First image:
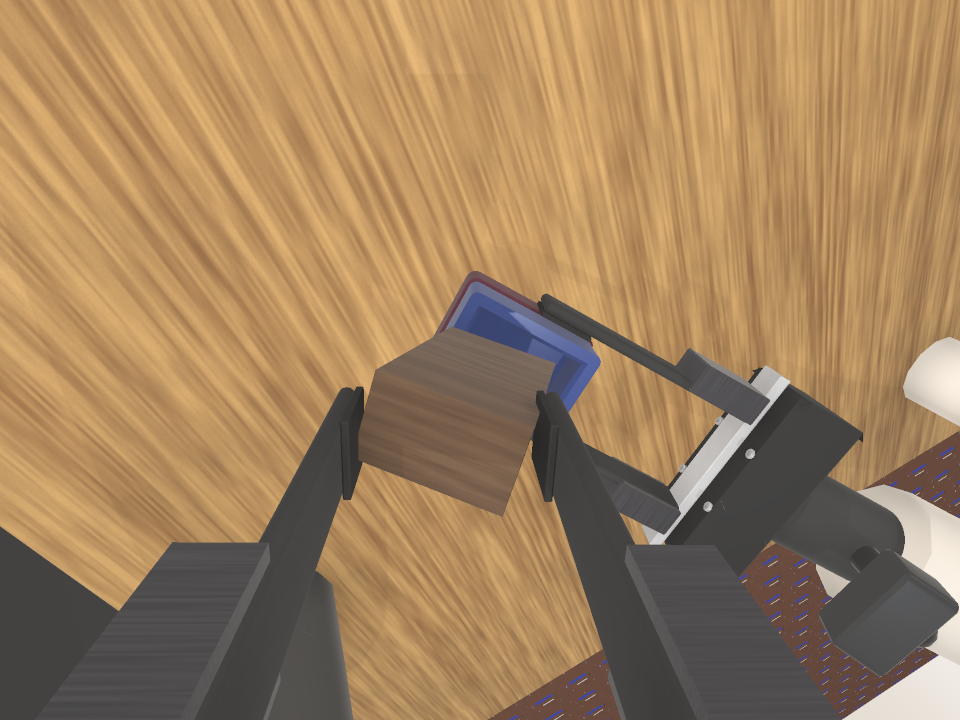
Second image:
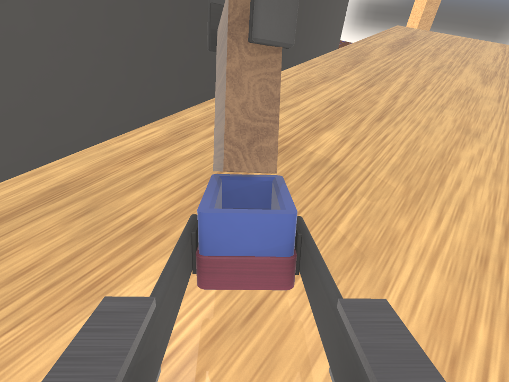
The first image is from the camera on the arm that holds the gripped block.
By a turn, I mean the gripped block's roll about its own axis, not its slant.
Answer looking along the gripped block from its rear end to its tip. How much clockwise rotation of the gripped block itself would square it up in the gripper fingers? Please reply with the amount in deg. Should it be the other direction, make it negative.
-16
